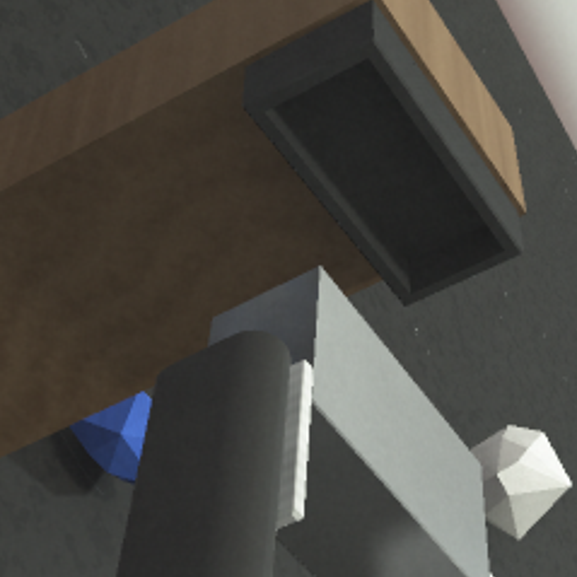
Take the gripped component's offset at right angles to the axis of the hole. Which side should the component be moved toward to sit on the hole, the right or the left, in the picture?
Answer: right
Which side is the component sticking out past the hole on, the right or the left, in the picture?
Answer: left
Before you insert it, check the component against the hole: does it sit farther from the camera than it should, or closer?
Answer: Farther
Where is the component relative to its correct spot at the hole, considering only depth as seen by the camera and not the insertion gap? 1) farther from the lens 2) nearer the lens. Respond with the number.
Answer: 1
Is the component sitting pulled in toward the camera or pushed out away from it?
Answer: Pushed out away from the camera, 3.7 mm.
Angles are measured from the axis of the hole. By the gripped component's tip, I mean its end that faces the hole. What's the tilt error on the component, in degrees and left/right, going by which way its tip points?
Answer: 2° right
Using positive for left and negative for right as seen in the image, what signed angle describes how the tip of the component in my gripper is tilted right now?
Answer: -2°
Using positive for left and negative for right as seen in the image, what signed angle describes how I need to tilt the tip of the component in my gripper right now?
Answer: 2°
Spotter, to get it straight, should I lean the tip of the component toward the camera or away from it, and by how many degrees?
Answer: Toward the camera, 4°
